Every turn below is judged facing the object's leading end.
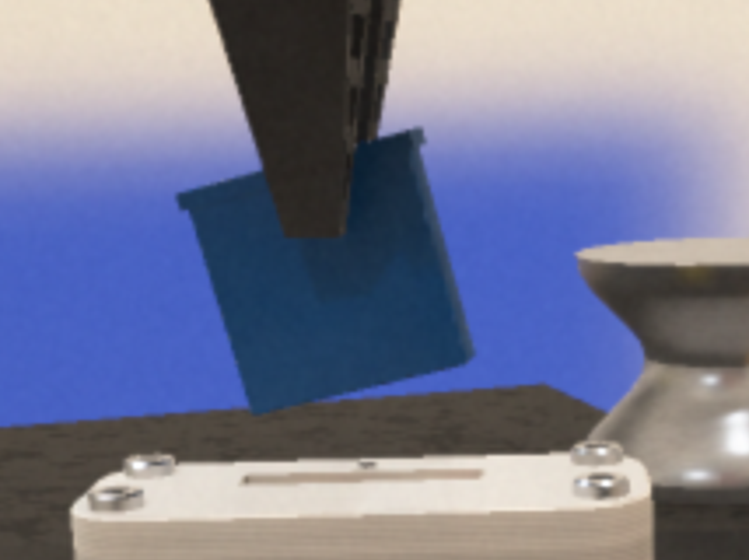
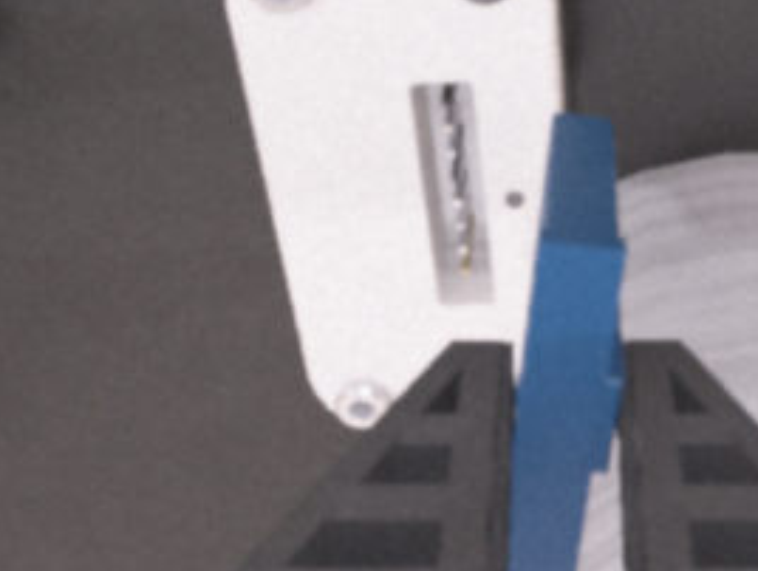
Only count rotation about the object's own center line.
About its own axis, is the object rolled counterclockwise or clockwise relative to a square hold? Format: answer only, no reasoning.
counterclockwise
